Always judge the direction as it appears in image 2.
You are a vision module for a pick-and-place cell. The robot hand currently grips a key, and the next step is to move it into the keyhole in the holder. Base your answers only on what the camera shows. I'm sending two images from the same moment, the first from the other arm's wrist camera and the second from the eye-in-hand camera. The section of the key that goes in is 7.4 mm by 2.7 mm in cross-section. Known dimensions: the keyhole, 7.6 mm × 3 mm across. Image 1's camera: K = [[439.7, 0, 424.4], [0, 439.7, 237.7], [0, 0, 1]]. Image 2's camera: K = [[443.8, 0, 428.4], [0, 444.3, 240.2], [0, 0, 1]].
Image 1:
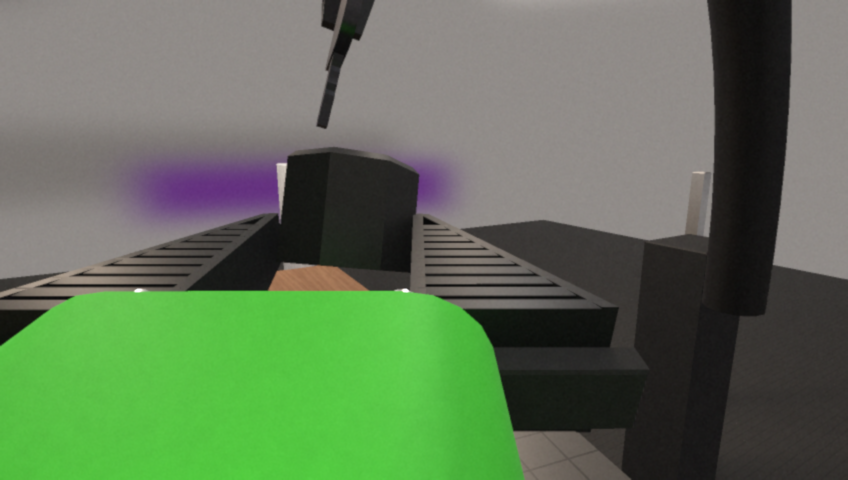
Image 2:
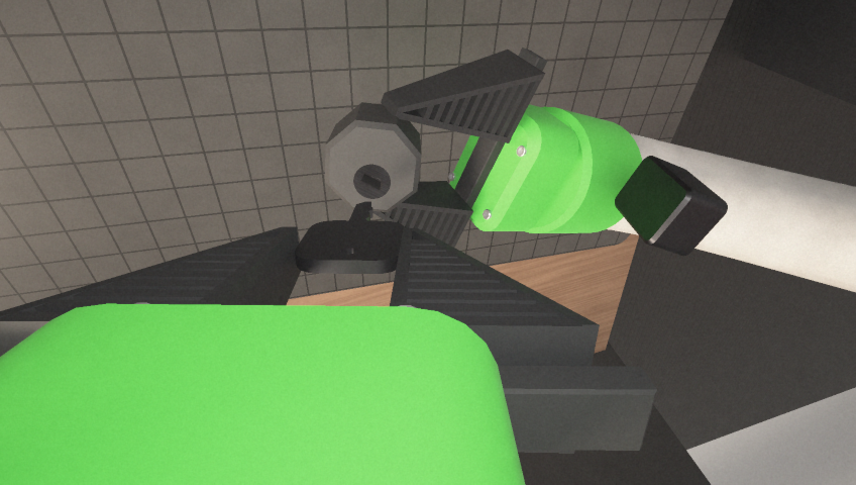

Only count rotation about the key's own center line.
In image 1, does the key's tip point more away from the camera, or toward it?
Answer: Toward
